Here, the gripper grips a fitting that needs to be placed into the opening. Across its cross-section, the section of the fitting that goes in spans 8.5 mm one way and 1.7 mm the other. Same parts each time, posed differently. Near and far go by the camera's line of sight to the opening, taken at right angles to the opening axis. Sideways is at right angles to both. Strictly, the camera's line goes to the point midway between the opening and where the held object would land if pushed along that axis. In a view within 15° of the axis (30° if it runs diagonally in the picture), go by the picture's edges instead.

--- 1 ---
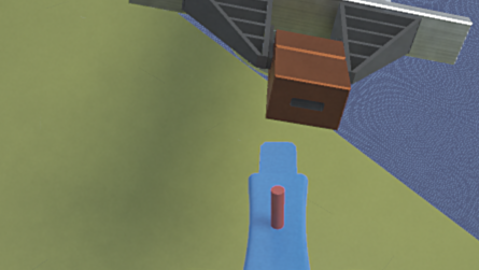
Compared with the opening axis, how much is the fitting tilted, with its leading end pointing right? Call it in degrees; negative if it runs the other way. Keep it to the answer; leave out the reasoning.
0
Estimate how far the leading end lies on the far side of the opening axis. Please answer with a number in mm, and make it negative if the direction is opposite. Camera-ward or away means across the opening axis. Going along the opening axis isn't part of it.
-4.7
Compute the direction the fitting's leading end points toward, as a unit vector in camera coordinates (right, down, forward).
[-0.02, -0.57, 0.82]

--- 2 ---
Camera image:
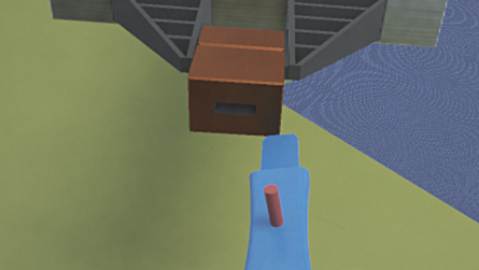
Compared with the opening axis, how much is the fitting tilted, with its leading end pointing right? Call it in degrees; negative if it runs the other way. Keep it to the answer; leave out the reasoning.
0
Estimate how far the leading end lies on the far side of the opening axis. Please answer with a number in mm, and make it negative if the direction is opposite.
6.8
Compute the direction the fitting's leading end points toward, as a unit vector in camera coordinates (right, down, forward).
[-0.01, -0.61, 0.79]

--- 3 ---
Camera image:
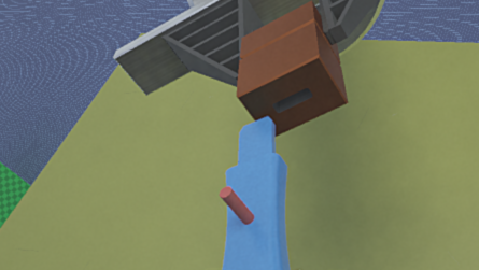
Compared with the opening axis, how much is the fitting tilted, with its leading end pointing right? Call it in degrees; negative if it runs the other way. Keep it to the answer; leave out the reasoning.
-1
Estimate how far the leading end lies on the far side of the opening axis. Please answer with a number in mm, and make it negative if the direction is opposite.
5.3
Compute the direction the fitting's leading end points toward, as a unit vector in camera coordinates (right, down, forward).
[-0.04, -0.68, 0.74]

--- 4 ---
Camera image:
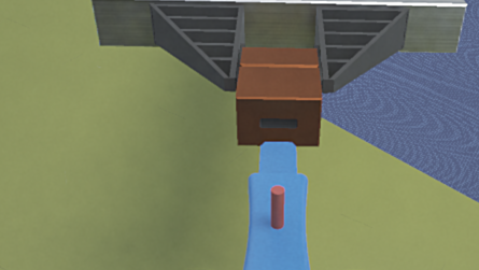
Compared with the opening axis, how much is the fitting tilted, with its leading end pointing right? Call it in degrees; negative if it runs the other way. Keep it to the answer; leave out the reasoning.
0
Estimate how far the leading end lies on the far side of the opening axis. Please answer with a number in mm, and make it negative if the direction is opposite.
0.0
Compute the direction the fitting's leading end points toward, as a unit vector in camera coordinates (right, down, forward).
[-0.02, -0.57, 0.82]

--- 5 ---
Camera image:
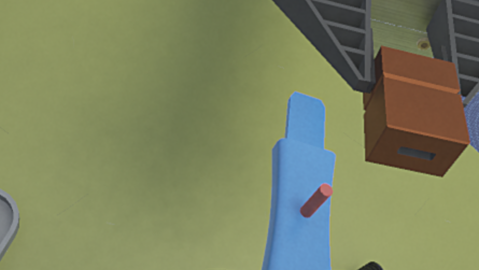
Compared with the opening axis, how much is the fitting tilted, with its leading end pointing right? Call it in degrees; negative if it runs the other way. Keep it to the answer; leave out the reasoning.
1
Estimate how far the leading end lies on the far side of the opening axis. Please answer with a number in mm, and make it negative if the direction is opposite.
-21.8
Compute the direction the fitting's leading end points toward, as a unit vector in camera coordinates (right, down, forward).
[0.06, -0.79, 0.61]

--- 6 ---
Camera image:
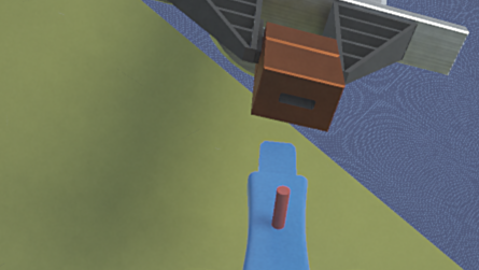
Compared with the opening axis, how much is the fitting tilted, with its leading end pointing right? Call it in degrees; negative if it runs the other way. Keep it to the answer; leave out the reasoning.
0
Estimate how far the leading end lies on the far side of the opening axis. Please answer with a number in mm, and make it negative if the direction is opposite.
2.9
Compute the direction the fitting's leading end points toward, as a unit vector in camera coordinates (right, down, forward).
[-0.02, -0.57, 0.82]

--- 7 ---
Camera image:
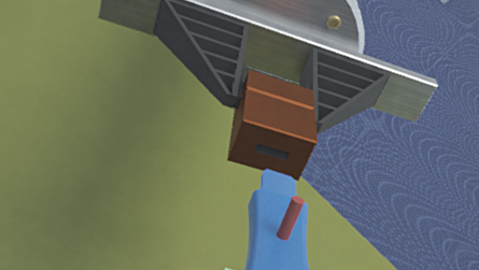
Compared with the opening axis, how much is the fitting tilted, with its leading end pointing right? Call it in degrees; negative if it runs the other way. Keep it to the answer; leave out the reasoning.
0
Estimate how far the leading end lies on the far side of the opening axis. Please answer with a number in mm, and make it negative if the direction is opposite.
-5.2
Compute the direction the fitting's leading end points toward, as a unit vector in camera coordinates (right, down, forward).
[-0.02, -0.41, 0.91]

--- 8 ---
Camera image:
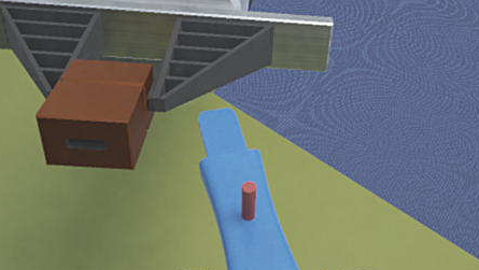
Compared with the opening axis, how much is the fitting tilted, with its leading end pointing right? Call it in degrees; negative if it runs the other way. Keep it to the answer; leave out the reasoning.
-20
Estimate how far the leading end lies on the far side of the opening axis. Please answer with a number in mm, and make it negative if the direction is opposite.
-23.9
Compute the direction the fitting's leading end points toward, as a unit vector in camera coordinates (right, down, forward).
[-0.29, -0.72, 0.63]
